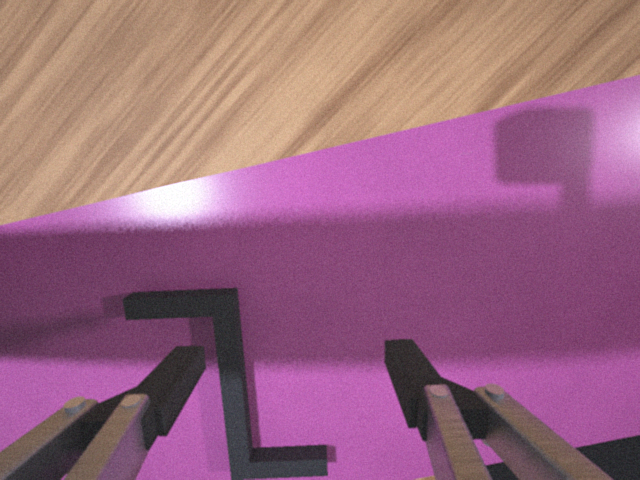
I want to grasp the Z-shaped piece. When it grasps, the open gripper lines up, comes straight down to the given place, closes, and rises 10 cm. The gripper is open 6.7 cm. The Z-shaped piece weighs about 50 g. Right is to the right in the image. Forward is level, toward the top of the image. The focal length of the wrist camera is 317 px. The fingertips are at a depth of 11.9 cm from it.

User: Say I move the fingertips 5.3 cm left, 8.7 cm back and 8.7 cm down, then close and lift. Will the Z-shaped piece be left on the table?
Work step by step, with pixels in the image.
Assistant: Open fingertips: (180, 400) and (276, 397)
Their height above the table: 2.0 cm
Way in: clear.
Between the pads: nothing. They close 0.7 cm short of it.
Answer: Yes.
